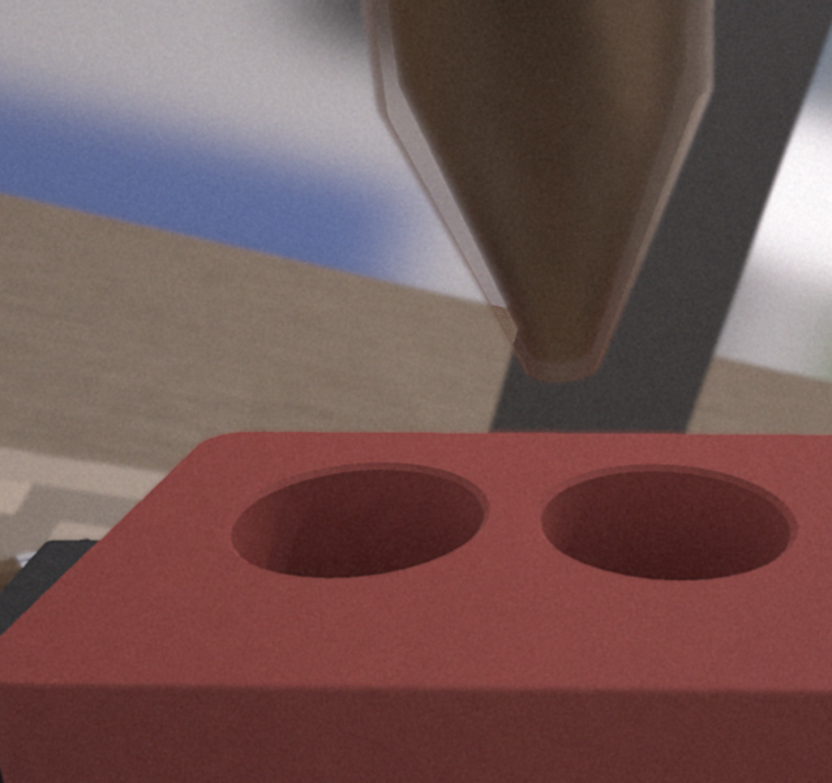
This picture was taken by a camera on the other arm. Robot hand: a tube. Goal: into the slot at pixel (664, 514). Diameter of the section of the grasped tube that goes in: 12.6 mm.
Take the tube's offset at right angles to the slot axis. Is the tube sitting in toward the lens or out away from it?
in
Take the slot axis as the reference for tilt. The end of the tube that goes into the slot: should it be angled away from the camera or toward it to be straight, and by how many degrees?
Toward the camera, 7°
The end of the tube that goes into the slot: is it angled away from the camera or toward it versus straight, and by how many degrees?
Away from the camera, 7°
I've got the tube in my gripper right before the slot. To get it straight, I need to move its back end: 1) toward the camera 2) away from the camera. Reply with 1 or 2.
2
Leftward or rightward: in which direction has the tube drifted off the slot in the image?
Leftward
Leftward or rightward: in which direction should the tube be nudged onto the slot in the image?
Rightward
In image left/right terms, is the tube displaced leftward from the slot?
Yes
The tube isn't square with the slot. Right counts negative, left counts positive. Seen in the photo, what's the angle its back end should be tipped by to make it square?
-3°
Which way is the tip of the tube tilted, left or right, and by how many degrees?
Right, 3 degrees
